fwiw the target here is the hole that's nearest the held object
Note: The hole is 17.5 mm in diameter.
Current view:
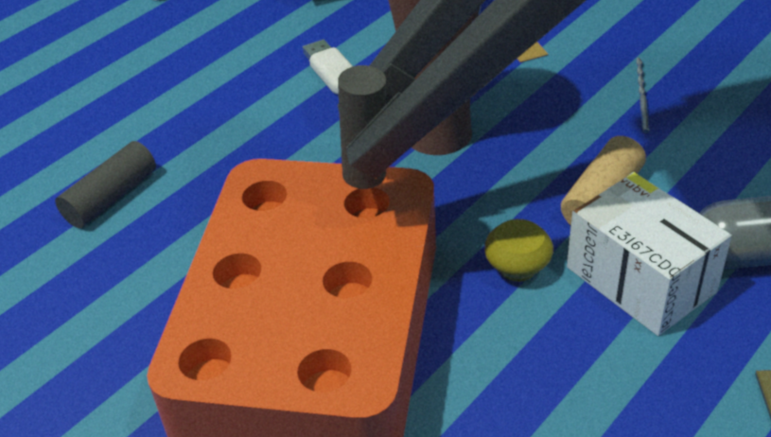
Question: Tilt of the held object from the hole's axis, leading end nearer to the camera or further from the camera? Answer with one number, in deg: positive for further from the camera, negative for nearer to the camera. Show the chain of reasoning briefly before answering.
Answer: Leading end at (364, 173)
30 mm back along its center line: (362, 110)
If it were straight, that would be at (358, 108)
The difference has a component of 1.9 px nearer to the camera
At about 1.75 px/mm, that's 1.9 / 1.75 = 1.1 mm
Its top leans asin(1.1 / 30) = 2° that way, so its leading end points further from the camera
=> 2
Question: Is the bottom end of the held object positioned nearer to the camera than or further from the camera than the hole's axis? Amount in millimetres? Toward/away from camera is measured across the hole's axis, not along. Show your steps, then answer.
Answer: Leading end at (364, 173), hole at (366, 202)
Gap along the axis ≈ 14.5 mm
Pushed straight in, it lands at (366, 202)
Its miss has a component of 0.6 px nearer to the camera
Scale that way ≈ 1.79 px/mm
Offset = 0.6 / 1.79 = 0.3 mm
=> 0.3 mm nearer
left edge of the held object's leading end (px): (342, 175)
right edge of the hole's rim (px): (389, 200)
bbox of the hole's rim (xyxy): [343, 187, 389, 218]
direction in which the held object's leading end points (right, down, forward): [0.01, 0.70, 0.71]
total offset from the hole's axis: 0.3 mm
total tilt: 3°
